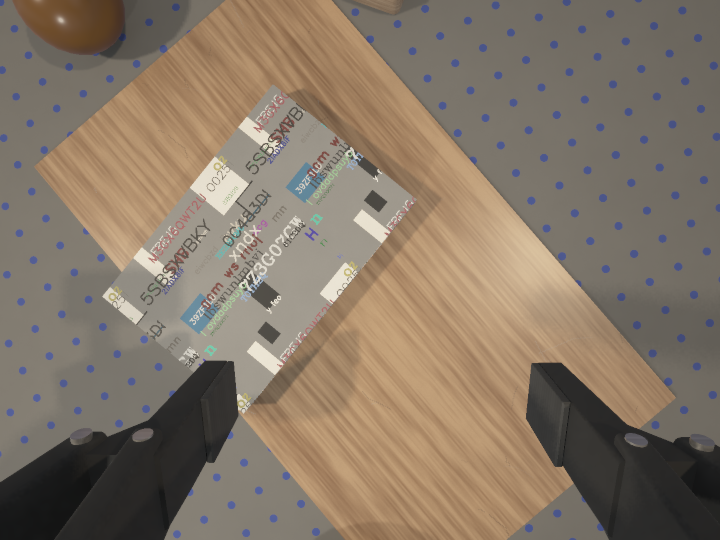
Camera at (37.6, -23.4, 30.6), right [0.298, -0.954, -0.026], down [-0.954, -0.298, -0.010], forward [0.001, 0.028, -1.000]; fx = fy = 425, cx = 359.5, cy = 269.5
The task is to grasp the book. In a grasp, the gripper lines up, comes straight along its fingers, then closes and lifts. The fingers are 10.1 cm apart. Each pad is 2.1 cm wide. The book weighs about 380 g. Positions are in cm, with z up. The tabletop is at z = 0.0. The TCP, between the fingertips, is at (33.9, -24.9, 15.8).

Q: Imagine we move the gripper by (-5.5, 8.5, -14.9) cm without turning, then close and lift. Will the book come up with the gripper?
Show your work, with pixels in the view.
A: Open fingertips: (165, 369) and (308, 370)
Their height above the table: 1.0 cm
Way in: clear.
The fingers overlap it by 1.4 cm from their tips.
They meet a corner or a slope.
That's too steep for friction to hold.
Answer: No.
